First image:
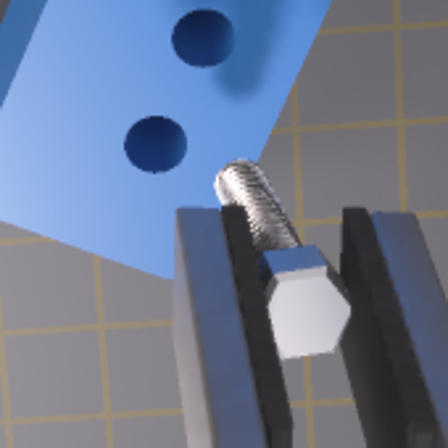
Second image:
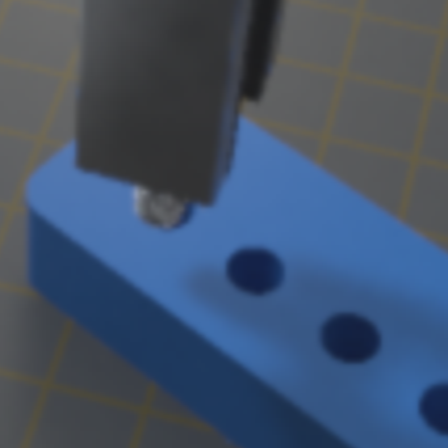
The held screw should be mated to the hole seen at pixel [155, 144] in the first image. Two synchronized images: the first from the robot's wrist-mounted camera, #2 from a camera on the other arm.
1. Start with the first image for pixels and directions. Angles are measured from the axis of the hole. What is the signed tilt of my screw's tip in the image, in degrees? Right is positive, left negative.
-5°
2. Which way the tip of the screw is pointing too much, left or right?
It points too much to the left.
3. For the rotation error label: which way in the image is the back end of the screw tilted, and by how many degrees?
Right, 5°
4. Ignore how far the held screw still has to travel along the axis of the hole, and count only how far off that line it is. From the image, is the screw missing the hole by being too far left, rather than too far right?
No
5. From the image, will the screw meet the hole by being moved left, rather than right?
Yes
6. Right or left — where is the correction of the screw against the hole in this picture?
Left
